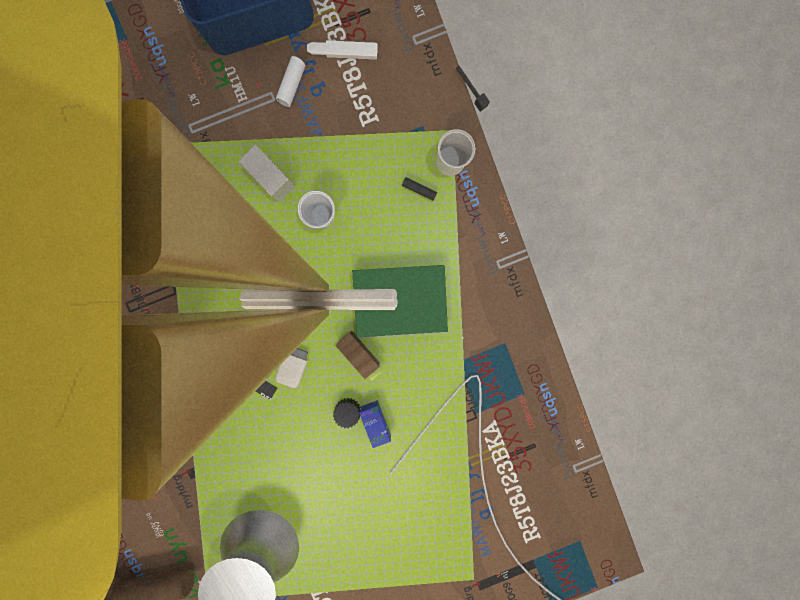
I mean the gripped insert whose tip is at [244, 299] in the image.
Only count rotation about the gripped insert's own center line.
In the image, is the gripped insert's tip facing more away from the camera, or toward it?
away
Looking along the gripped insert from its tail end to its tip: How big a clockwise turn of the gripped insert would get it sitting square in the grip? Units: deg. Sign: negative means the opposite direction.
-26
